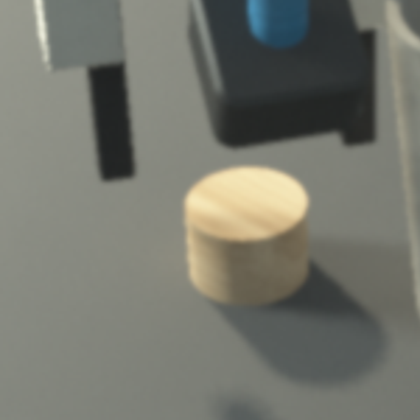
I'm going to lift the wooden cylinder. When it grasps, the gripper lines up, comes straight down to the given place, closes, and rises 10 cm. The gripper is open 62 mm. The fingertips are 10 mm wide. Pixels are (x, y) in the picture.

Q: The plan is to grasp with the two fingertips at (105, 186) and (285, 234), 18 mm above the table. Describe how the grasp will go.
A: A finger hits the wooden cylinder on the way in.
